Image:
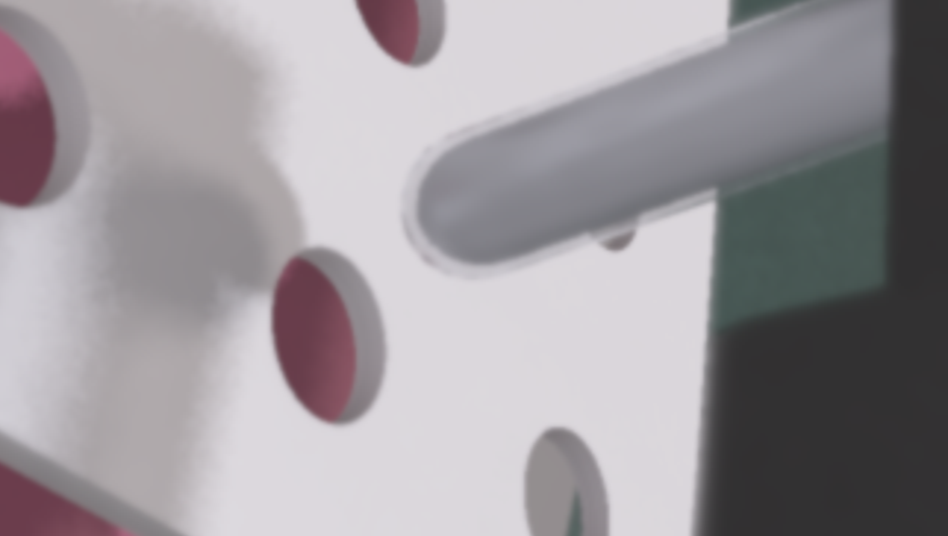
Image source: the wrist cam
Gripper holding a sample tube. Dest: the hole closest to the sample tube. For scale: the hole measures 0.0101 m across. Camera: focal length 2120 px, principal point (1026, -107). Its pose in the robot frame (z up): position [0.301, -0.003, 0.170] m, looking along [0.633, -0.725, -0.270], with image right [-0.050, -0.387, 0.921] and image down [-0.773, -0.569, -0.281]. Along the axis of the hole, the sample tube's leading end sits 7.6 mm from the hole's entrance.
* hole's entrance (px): (330, 334)
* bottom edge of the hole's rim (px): (352, 423)
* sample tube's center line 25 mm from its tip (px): (825, 77)
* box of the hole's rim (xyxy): [270, 246, 386, 425]
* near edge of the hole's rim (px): (274, 352)
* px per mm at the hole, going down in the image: 18.0
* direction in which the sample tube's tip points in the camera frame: [-0.92, 0.34, 0.20]
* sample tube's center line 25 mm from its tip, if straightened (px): (823, 110)
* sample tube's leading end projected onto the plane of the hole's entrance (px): (300, 259)

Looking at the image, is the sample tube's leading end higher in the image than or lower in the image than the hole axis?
higher

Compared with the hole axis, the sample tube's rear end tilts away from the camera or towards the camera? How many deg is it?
away, 4 degrees

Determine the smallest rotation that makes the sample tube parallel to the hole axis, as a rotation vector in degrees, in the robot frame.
[-1, -5, 0]

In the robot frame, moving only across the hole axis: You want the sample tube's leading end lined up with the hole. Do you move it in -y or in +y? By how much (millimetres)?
-y, 4 mm

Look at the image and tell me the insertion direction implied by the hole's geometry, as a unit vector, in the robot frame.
[0.00, 0.00, -1.00]

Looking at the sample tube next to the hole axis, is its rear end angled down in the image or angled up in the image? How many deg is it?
up, 4 degrees

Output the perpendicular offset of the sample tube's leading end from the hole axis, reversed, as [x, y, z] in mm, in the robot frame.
[-3.0, -3.5, 0.0]

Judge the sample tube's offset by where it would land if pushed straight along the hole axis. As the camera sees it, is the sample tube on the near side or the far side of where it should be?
the near side

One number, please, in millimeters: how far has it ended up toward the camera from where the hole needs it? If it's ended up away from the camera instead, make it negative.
+1 mm
